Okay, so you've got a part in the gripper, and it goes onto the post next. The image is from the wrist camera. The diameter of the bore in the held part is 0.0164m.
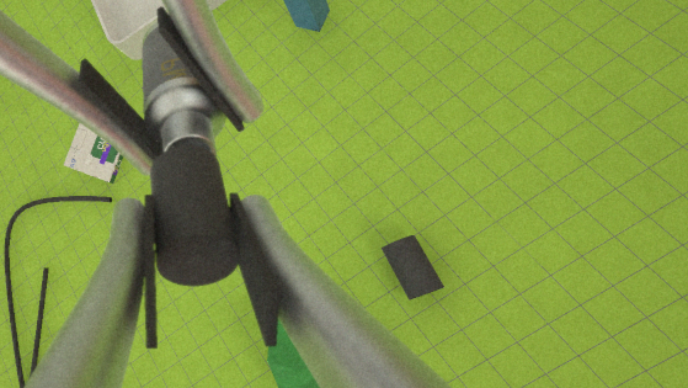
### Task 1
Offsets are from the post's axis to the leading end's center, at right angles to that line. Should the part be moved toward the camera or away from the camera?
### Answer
away from the camera

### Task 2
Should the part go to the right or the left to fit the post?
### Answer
It should go to the right.
